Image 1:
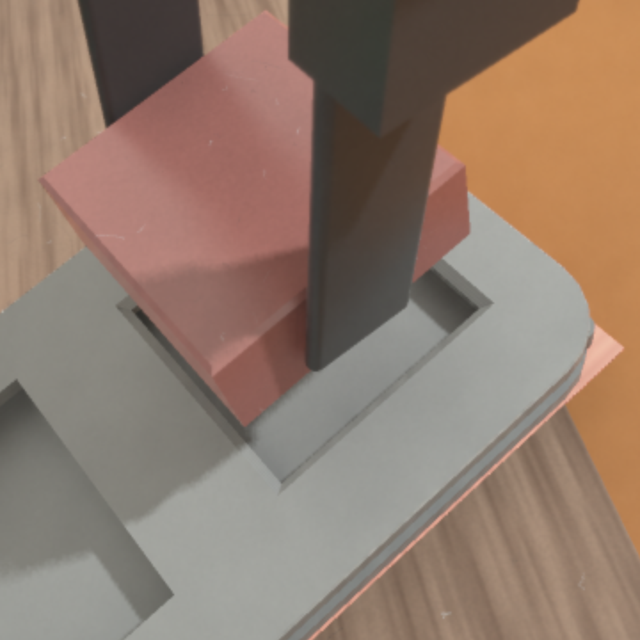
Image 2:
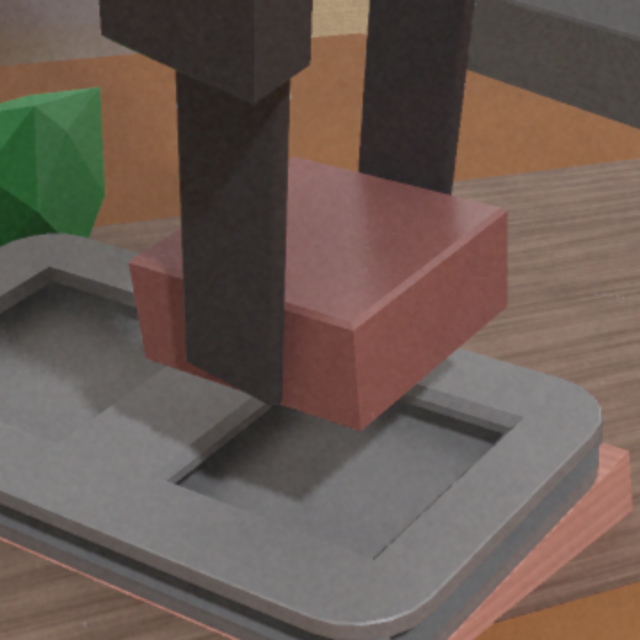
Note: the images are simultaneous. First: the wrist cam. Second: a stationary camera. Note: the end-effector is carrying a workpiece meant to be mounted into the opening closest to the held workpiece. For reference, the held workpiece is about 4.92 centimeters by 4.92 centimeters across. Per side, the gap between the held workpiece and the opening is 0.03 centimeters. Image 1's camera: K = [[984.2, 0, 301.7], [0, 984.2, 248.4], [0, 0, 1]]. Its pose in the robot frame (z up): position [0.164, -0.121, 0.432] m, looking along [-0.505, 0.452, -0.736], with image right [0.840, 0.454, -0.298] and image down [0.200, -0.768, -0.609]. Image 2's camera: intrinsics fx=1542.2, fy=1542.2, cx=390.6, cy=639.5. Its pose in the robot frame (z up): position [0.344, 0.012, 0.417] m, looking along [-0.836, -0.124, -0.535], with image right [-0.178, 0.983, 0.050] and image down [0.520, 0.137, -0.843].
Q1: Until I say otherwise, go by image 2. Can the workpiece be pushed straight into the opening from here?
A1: Yes. It's lined up and straight, so push it straight in.
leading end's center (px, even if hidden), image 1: (269,240)
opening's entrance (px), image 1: (297,304)
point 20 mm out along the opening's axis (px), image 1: (276,253)
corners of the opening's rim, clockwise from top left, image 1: (128,305), (312,158), (479,303), (279,480)
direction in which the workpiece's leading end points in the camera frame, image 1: [0.18, 0.51, 0.84]
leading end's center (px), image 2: (329,336)
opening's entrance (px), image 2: (339,445)
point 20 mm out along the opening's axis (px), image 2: (332,358)
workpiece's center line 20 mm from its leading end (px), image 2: (320,239)
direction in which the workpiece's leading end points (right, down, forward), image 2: [0.05, 0.75, 0.66]
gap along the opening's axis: 25 mm
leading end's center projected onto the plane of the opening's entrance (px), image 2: (339,445)
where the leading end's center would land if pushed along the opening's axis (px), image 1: (296,305)
